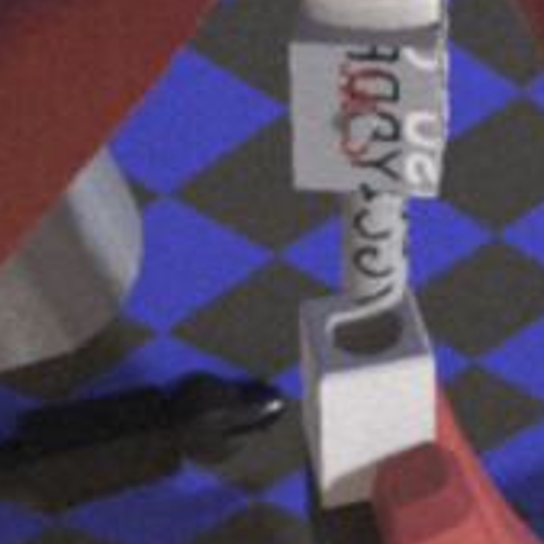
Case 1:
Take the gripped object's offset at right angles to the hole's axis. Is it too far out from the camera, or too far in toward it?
Too far in toward the camera, 3.8 mm.
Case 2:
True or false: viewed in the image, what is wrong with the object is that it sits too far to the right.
True
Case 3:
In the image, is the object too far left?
No
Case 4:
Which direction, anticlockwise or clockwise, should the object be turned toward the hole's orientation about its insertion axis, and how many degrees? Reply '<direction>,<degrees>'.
anticlockwise,20
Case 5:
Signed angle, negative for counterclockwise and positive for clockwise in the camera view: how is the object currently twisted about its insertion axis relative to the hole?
20°
